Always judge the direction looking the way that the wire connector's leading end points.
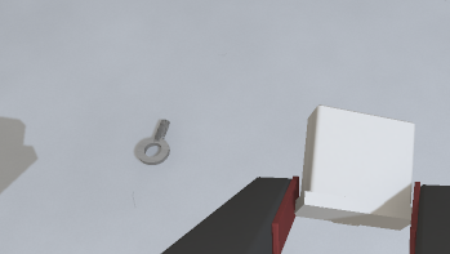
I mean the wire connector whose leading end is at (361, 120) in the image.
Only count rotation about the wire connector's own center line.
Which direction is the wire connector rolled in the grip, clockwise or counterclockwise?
Clockwise
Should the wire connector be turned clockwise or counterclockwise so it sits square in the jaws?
Counterclockwise
